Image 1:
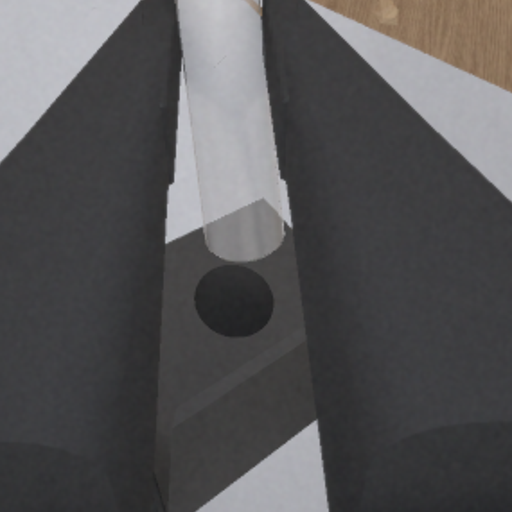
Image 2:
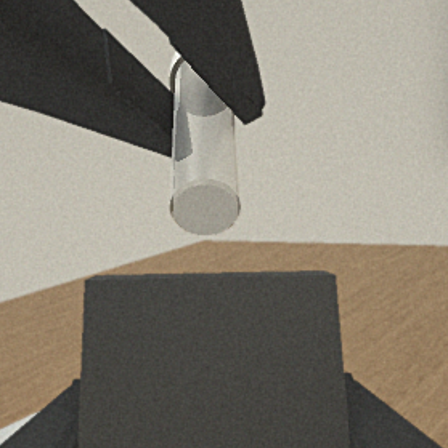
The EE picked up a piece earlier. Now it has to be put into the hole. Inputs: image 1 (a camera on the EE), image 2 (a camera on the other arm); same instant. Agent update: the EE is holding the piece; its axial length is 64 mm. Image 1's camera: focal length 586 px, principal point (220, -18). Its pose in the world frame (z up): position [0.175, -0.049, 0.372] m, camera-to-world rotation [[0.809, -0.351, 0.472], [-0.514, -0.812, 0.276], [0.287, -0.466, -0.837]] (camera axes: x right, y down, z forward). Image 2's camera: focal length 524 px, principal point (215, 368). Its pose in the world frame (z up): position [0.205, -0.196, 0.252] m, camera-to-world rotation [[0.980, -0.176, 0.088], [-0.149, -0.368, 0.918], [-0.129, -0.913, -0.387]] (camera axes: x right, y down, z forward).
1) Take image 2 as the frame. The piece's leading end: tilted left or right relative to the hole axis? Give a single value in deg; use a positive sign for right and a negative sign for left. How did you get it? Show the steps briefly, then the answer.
Leading end at (205, 211)
50 mm back along its center line: (203, 98)
If it were straight, that would be at (201, 45)
The difference has a component of 1.0 px right
At about 3.52 px/mm, that's 1.0 / 3.52 = 0.3 mm
Its tail end leans asin(0.3 / 50) = 0° that way
So: 0

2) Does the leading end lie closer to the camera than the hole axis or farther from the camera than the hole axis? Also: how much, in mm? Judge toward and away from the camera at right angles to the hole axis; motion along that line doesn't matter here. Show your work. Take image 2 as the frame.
Image 2: leading end at (205, 211), hole at (207, 296)
Image 1: leading end at (245, 239), hole at (234, 298)
Let g be the gap along the axis, d the offset away from image 2's camera, and s the offset to the right in image 2
s ≈ -0.2 mm
In image 2 it looks 21.0 mm out along the axis: 0.93 g - 0.37 d = 21.0
In image 1 it looks 11.9 mm out along the axis: 0.6 g + 0.61 d + 0.52 s = 11.9
Solving: g = 21.9 mm, d = -1.8 mm
So: Closer, 1.8 mm

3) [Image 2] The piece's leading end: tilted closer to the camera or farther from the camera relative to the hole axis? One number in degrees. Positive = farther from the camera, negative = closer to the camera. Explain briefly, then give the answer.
Leading end at (205, 211)
50 mm back along its center line: (203, 98)
If it were straight, that would be at (201, 45)
The difference has a component of 45.0 px farther from the camera
At about 2.77 px/mm, that's 45.0 / 2.77 = 16.2 mm
Its tail end leans asin(16.2 / 50) = 19° that way, so its leading end points closer to the camera
So: -19
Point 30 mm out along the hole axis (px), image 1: (244, 207)
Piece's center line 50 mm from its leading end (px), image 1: (219, 21)
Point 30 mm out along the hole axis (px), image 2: (205, 186)
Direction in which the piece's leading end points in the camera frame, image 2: [0.02, 0.84, -0.54]
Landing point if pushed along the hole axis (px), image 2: (206, 294)
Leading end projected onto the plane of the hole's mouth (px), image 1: (237, 304)

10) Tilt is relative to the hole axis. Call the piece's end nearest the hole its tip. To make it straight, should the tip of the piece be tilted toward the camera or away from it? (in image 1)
The tip should be tilted 15° away from the camera.

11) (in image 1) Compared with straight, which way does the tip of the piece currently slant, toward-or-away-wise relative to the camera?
Toward the camera
